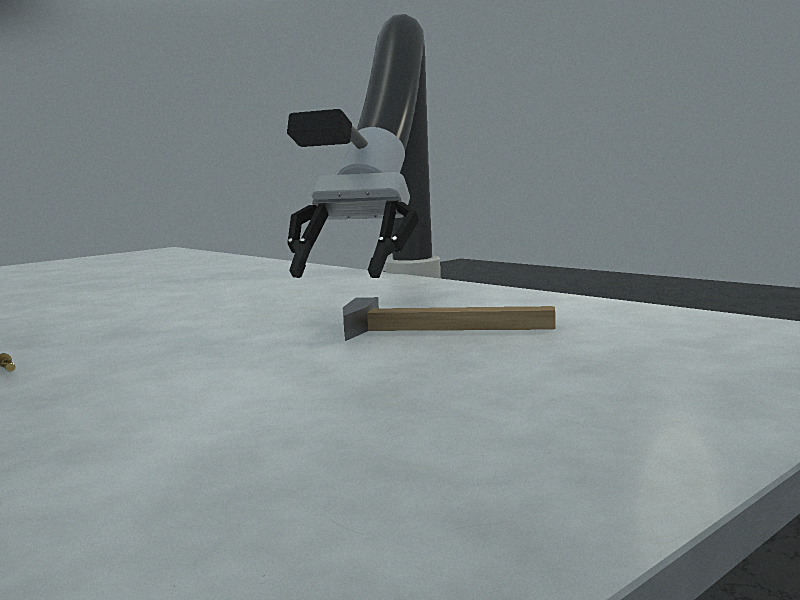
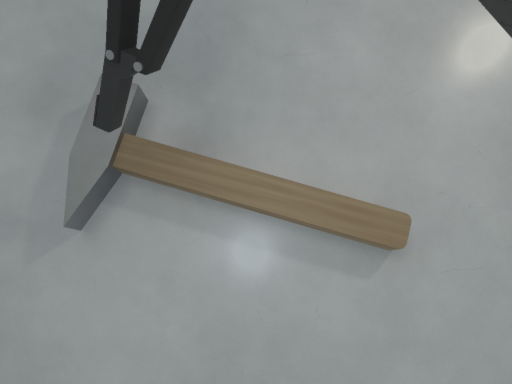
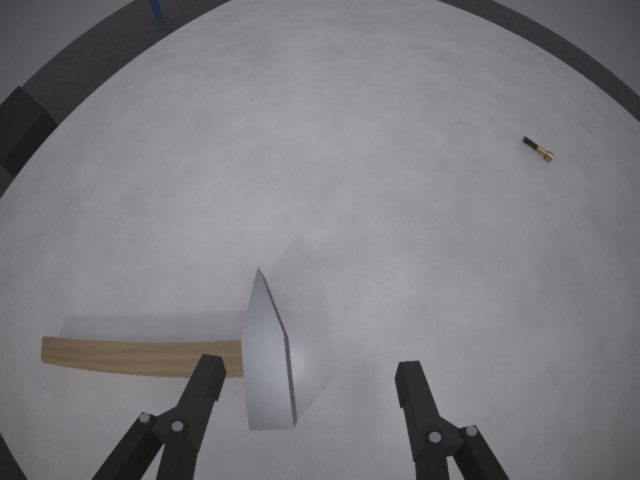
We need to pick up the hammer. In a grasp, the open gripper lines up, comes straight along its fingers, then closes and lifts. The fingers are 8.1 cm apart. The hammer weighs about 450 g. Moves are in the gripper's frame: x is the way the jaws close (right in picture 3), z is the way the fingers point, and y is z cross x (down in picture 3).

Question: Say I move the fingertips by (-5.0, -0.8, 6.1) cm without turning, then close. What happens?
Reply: It swings in the fingers, since they grip too far from its center of mass.

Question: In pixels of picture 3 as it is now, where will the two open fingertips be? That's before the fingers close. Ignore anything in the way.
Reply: (178, 278) and (299, 283)

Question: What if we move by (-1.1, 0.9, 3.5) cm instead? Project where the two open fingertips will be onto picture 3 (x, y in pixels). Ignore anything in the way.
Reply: (224, 328) and (363, 334)

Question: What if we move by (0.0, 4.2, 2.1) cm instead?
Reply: (246, 382) and (378, 386)

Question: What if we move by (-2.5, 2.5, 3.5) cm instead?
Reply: (209, 345) and (338, 353)

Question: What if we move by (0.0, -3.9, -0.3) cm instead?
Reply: (204, 304) and (414, 309)

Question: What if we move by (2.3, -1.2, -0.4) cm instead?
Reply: (268, 358) and (451, 355)

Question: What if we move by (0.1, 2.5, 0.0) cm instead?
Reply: (235, 394) and (388, 399)

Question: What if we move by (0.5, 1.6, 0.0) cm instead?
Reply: (239, 385) and (400, 388)
